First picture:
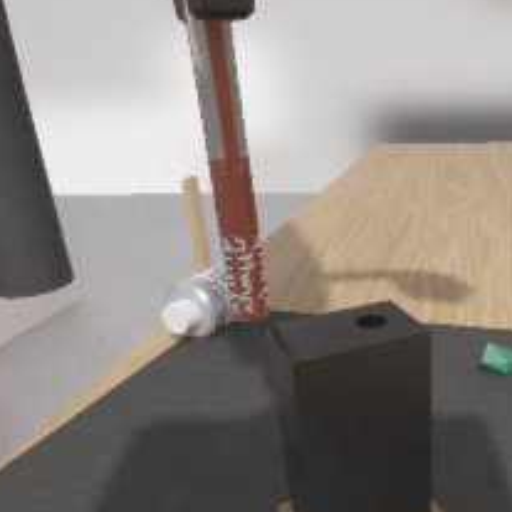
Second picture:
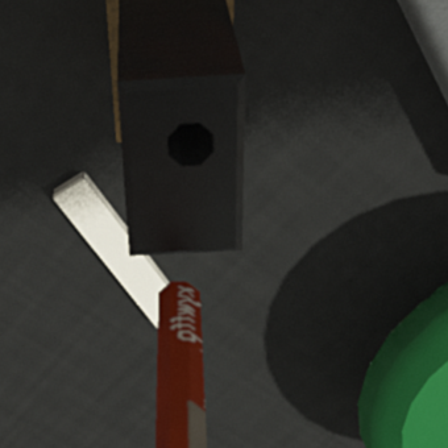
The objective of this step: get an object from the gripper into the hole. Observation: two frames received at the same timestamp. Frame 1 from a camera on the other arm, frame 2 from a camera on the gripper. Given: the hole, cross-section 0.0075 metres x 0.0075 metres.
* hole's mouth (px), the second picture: (190, 144)
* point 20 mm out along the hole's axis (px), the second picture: (197, 205)

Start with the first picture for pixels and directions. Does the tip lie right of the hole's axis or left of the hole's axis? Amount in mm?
left, 25 mm

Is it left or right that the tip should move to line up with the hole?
right
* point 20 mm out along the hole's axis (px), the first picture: (366, 235)
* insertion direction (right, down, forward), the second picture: [0.01, -0.62, 0.78]
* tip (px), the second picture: (179, 298)
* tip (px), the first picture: (251, 313)
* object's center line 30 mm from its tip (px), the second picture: (180, 412)

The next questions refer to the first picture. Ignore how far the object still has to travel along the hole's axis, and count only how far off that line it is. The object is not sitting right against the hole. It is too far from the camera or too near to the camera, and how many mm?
Too near to the camera, by 4 mm.
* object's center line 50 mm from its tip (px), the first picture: (212, 49)
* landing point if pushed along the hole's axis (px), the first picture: (255, 340)
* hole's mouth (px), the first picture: (371, 321)
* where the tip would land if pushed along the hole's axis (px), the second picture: (177, 279)

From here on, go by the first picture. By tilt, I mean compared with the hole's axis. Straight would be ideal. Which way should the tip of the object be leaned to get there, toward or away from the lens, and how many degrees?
Away from the lens, 2°

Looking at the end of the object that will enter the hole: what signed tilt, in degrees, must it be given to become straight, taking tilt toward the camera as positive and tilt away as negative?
-2°
